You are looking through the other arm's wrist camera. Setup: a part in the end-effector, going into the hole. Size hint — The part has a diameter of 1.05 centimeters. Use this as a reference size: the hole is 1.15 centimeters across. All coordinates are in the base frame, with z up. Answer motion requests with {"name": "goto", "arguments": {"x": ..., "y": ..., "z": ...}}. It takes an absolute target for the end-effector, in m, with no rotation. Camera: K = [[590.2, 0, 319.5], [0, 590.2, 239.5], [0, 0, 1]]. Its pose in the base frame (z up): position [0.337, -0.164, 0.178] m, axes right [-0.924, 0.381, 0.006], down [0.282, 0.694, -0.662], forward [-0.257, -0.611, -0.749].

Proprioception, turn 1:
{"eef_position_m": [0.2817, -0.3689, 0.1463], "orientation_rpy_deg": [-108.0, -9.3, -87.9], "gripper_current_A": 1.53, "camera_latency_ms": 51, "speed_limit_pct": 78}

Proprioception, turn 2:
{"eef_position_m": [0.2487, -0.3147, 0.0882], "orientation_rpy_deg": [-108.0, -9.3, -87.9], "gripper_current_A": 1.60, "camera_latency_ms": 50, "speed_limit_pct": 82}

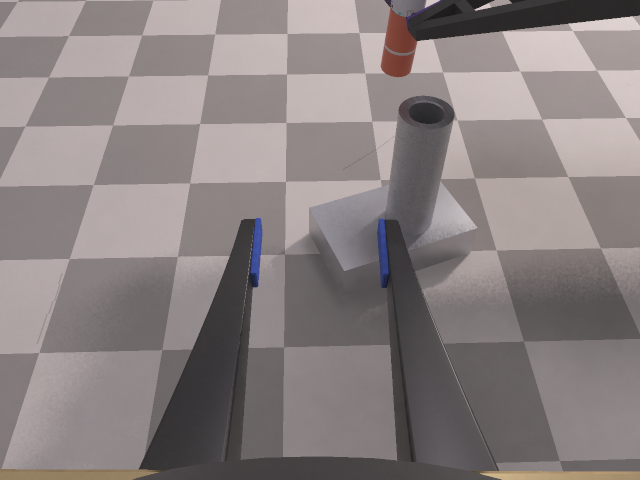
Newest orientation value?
[-108.0, -9.3, -87.9]

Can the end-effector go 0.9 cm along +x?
{"name": "goto", "arguments": {"x": 0.2577, "y": -0.3147, "z": 0.0882}}
